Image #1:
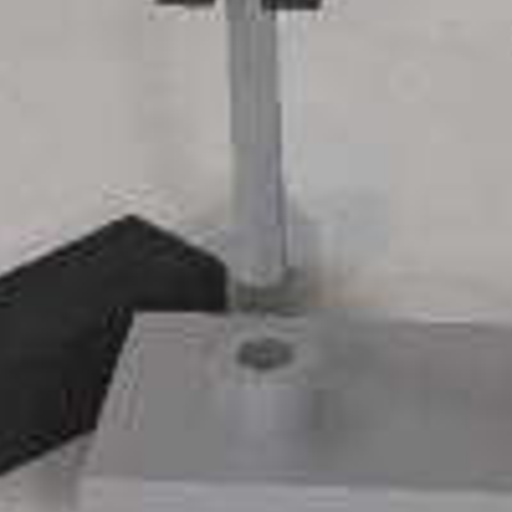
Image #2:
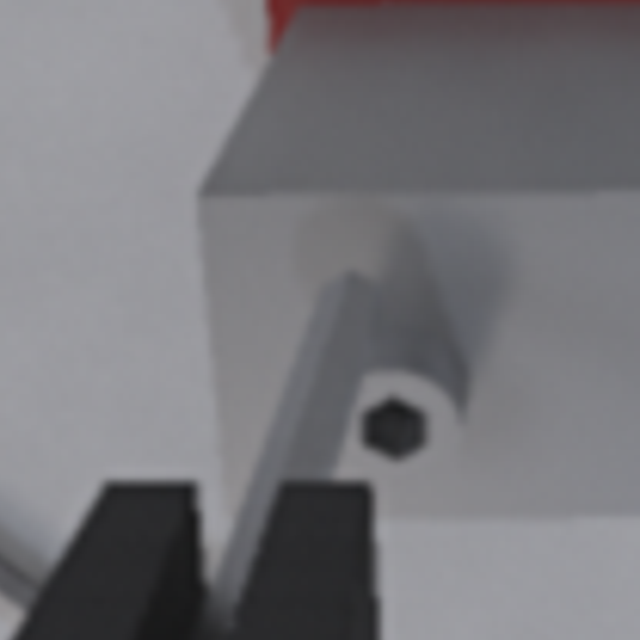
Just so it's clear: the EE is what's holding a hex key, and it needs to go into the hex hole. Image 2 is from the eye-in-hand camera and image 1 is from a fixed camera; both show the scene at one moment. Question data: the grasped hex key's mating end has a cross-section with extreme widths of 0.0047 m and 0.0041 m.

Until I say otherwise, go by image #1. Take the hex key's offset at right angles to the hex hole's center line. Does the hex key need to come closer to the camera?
Yes.
